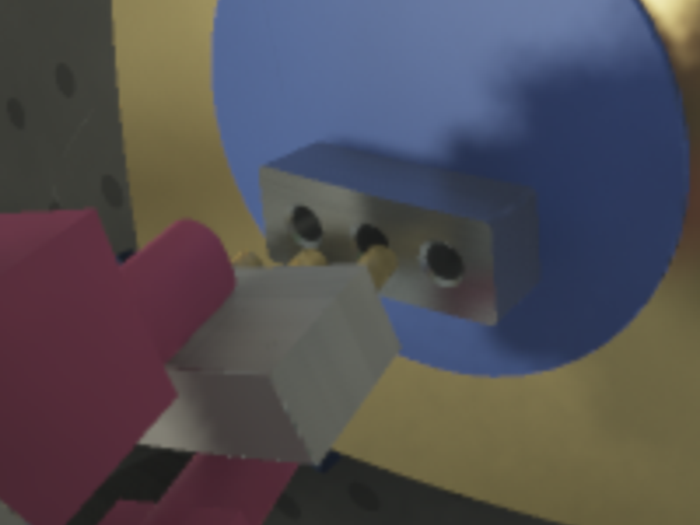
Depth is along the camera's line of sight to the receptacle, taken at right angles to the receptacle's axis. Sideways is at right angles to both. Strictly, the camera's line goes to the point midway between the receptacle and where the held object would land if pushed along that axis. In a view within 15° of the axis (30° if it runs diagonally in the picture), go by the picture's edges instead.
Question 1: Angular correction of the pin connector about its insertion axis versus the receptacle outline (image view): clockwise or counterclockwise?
clockwise
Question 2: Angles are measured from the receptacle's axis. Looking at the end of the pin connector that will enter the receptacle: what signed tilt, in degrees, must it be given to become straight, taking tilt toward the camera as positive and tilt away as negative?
3.7°
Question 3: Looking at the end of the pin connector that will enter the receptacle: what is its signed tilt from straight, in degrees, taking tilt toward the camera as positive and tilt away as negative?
-3.7°
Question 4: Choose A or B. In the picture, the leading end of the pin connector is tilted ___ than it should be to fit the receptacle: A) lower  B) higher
B
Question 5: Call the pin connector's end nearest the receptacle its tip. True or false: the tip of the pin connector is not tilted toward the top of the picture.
False
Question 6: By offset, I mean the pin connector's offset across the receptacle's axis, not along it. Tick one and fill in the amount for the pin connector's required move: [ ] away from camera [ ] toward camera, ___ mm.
Toward camera, 9.8 mm
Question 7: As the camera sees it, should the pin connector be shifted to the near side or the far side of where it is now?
the near side
